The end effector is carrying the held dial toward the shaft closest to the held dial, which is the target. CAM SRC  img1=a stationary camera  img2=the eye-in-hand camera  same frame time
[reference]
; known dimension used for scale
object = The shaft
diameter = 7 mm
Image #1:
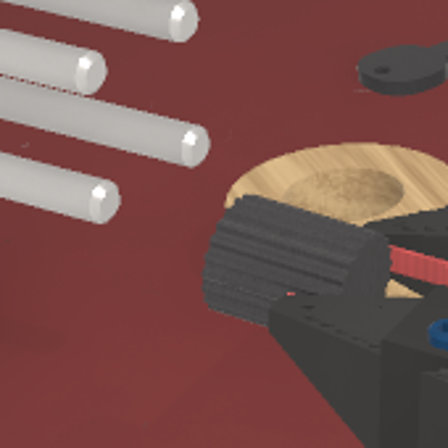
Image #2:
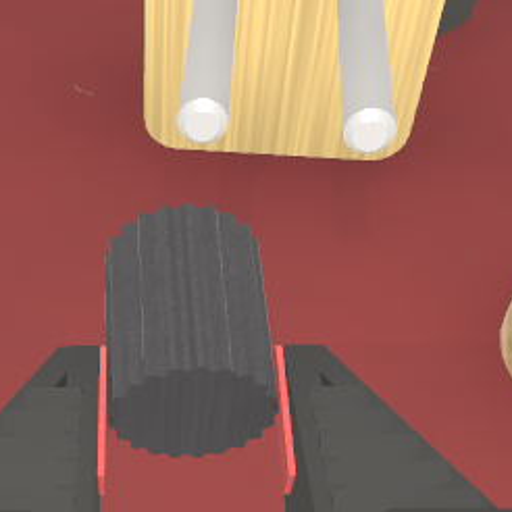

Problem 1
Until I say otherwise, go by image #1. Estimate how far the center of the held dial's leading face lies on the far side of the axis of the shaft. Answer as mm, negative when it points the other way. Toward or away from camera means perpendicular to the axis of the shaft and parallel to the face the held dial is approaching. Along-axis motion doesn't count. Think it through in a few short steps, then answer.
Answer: Image #1: leading end at (232, 251), shaft at (110, 203)
Image #2: leading end at (181, 258), shaft at (202, 126)
Let g be the gap along the axis, d the offset away from image #1's camera, and s the offset downward in image #1
s ≈ 2.3 mm
In image #1 it looks 20.0 mm out along the axis: 0.8 g + 0.61 d = 20.0
In image #2 it looks -0.7 mm across the axis (right is positive): 0.85 d - 0.53 s = -0.7
Solving: g = 24.5 mm, d = 0.6 mm
Answer: 0.6
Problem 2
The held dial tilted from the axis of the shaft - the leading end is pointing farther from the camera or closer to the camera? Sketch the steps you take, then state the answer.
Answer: Leading end at (232, 251)
20 mm back along its center line: (347, 287)
If it were straight, that would be at (338, 280)
The difference has a component of 13.0 px farther from the camera
At about 3.52 px/mm, that's 13.0 / 3.52 = 3.7 mm
Its rear end leans asin(3.7 / 20) = 11° that way, so its leading end points closer to the camera
Answer: closer
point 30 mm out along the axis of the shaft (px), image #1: (262, 244)
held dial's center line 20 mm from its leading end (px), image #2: (191, 394)
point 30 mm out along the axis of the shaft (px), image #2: (186, 275)
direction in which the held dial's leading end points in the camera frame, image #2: [-0.03, -0.86, 0.50]
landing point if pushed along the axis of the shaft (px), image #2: (195, 139)
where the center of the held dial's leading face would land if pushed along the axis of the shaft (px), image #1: (107, 218)
